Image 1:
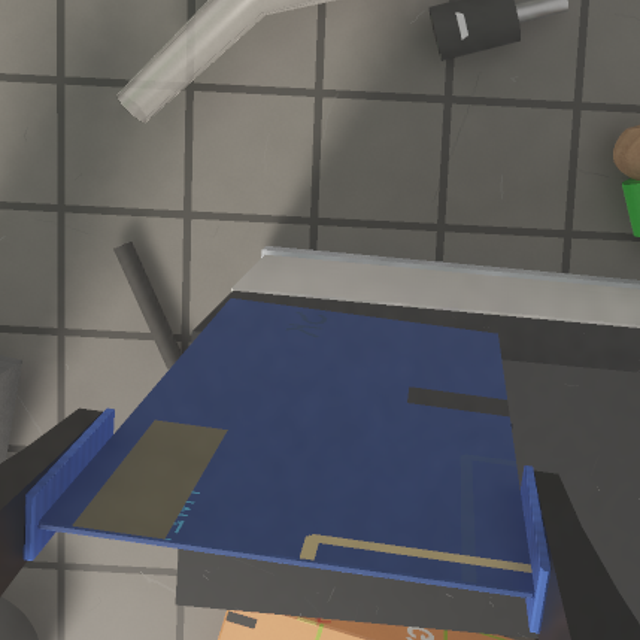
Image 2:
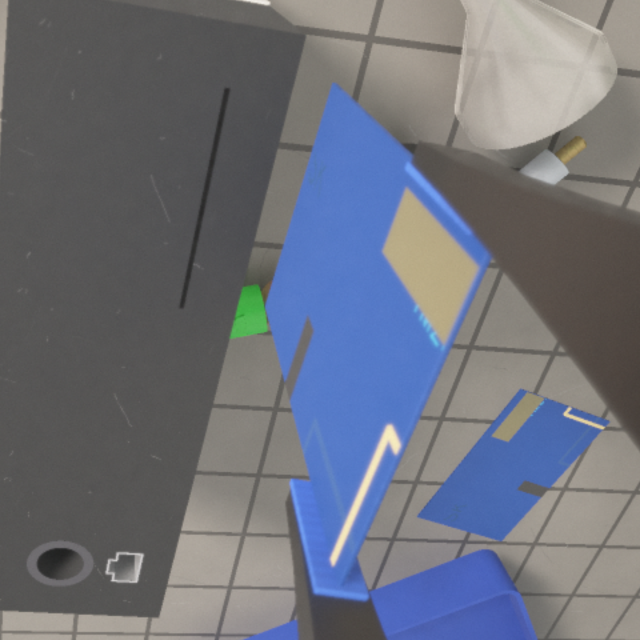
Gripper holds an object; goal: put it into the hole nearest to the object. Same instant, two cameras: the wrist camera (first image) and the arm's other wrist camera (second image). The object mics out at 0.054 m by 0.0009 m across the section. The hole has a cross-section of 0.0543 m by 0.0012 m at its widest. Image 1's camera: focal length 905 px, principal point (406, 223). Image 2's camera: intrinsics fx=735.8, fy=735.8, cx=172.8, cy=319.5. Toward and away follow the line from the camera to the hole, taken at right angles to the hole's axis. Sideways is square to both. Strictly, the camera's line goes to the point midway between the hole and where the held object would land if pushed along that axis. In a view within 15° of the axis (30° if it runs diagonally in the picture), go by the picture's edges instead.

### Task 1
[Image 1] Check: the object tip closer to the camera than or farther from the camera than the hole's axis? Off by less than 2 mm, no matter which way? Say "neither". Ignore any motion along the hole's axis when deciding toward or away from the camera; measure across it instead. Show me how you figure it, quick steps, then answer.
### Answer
Image 1: leading end at (363, 317), hole at (381, 414)
Image 2: leading end at (298, 202), hole at (202, 207)
Let g be the gap along the axis, d the offset away from image 1's camera, and s the offset to the right in image 1
s ≈ -6.9 mm
In image 1 it looks -18.5 mm out along the axis: 0.33 g + 0.94 d + 0.05 s = -18.5
In image 2 it looks 5.4 mm out along the axis: 0.4 g - 0.47 d + 0.79 s = 5.4
Solving: g = 3.1 mm, d = -20.4 mm
Answer: Closer

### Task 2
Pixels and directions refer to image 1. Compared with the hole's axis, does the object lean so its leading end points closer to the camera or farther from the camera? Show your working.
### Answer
Leading end at (363, 317)
50 mm back along its center line: (329, 421)
If it were straight, that would be at (343, 397)
The difference has a component of 26.1 px farther from the camera
At about 6.6 px/mm, that's 26.1 / 6.6 = 4.0 mm
Its tail end leans asin(4.0 / 50) = 5° that way, so its leading end points closer to the camera
Answer: Closer

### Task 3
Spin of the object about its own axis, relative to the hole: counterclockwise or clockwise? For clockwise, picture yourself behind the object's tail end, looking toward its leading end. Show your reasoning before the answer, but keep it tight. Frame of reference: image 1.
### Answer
Across its leading end, its midline runs from (237, 300) to (490, 334)
Matched to the hole, that would run from (237, 304) to (491, 330)
So it's rolled about 2° clockwise
Answer: Clockwise

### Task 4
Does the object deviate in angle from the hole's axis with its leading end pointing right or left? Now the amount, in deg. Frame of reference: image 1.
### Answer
Right, 2°
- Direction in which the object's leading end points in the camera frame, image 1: [0.05, -0.20, 0.98]
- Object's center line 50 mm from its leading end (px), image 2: (345, 303)
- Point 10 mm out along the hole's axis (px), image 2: (207, 224)
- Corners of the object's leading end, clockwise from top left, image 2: (330, 88), (334, 89), (270, 301), (266, 301)
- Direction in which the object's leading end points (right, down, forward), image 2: [-0.01, -0.48, 0.88]
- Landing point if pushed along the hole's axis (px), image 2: (295, 197)
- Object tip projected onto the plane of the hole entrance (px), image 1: (364, 314)

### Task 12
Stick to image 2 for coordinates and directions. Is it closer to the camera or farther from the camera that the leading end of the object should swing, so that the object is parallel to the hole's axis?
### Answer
Closer

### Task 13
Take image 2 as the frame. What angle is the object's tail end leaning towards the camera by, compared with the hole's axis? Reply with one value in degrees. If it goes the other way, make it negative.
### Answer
4

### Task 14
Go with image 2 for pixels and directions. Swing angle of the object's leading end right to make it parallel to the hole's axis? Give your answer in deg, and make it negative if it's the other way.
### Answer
-2

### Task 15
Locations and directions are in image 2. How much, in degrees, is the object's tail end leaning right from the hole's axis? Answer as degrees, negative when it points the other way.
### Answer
-2

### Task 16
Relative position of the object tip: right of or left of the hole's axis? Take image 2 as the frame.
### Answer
Right

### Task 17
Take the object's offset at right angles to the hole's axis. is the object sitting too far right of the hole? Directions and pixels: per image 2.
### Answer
yes
